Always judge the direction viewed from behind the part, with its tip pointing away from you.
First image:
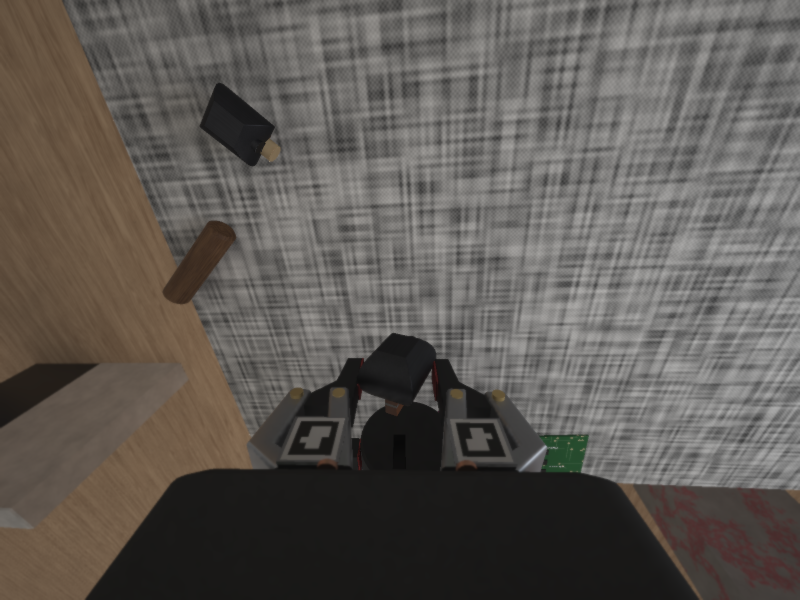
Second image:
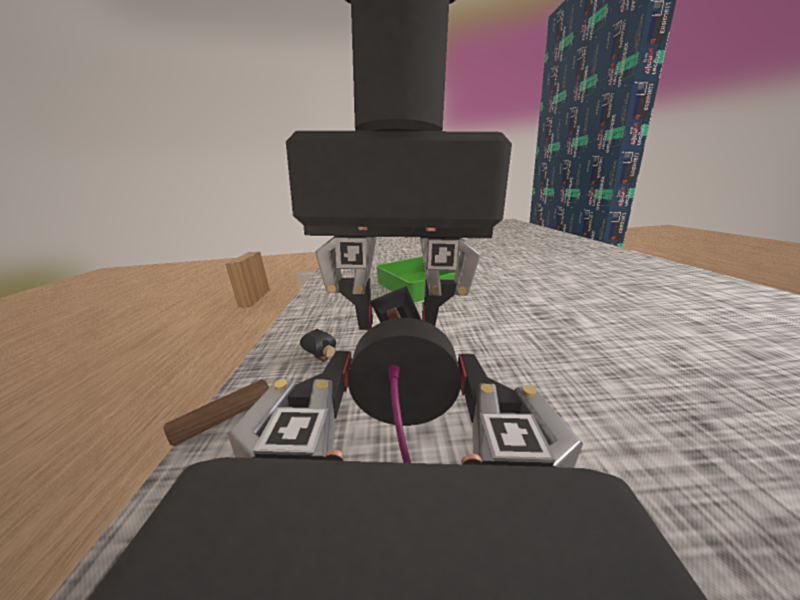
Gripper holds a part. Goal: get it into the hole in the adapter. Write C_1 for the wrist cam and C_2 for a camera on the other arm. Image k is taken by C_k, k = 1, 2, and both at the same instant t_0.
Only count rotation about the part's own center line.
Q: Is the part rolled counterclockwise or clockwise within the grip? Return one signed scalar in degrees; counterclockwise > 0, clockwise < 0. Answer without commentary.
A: -24
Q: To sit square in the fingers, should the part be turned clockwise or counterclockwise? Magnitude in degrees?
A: counterclockwise, 24°
